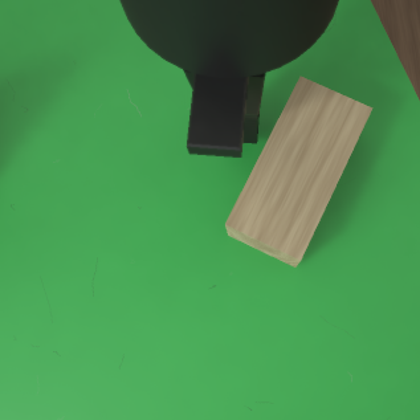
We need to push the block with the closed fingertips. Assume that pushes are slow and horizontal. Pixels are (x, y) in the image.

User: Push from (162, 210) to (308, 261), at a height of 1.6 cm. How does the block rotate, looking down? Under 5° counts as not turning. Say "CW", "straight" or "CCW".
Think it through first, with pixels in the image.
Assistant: In the image, it goes mostly right.
The center of mass is at (297, 174). Projected to the push's height, it's at (299, 170).
The push's line passes below the center of mass.
Pushing right, below the center of mass, turns it counterclockwise.
Answer: CCW
